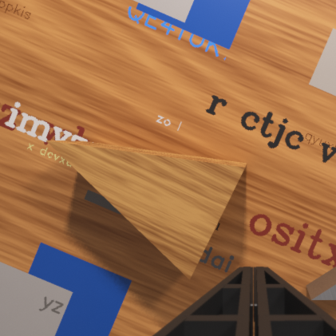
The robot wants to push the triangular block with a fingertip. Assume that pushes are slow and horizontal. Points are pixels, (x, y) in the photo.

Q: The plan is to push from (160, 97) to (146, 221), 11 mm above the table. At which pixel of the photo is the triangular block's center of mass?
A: (169, 191)

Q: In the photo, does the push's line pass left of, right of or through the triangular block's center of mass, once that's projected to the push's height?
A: Left of it

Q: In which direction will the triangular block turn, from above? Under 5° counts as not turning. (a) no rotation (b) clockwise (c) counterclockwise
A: c
